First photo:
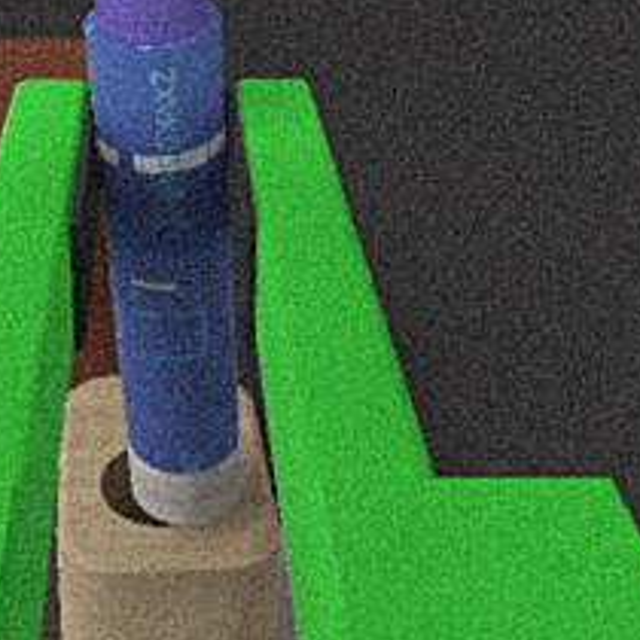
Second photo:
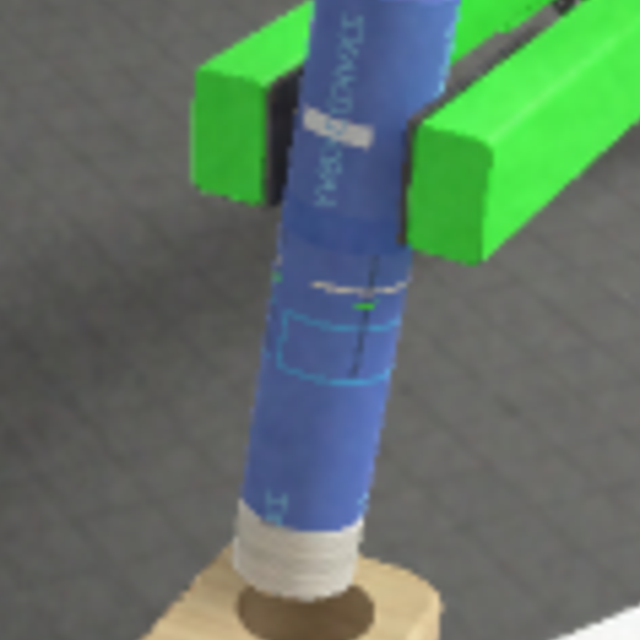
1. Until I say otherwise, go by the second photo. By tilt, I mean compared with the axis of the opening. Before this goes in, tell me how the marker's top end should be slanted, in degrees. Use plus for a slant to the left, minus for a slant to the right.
+6°
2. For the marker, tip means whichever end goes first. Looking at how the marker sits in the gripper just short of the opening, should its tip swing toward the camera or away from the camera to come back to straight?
Its tip should swing 5° away from the camera.
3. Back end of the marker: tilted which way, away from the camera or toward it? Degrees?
Away from the camera, 5°
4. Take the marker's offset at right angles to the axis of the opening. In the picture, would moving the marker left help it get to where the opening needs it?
No
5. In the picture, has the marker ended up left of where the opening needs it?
Yes
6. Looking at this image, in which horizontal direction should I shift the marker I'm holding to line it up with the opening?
To the right.
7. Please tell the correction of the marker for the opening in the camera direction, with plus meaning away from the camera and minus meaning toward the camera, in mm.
-5 mm
